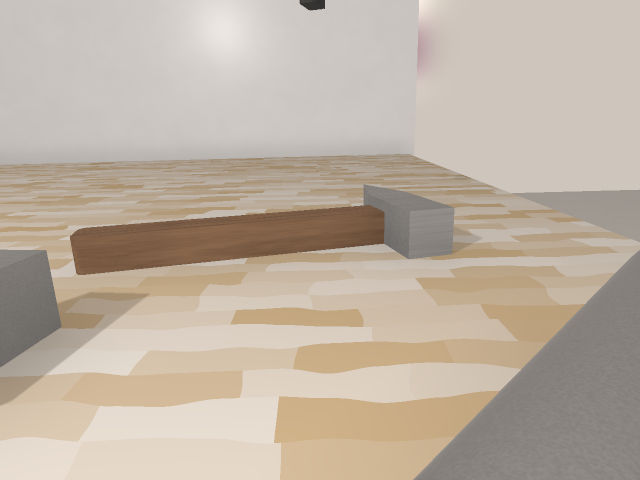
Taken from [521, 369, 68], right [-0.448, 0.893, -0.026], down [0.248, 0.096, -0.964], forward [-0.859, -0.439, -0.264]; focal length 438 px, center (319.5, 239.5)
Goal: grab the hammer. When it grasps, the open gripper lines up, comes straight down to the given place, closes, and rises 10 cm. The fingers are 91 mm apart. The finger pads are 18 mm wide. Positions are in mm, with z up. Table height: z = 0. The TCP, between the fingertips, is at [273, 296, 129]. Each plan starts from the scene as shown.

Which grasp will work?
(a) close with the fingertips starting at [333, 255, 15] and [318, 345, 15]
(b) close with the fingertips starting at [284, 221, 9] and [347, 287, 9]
(b)

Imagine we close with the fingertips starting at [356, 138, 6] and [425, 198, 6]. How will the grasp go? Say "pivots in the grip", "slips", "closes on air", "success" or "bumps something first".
pivots in the grip

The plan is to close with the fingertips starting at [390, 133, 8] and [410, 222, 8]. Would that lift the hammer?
No

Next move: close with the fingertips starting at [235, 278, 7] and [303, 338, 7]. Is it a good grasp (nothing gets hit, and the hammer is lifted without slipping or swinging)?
No.

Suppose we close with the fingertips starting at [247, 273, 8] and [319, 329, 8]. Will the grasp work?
No
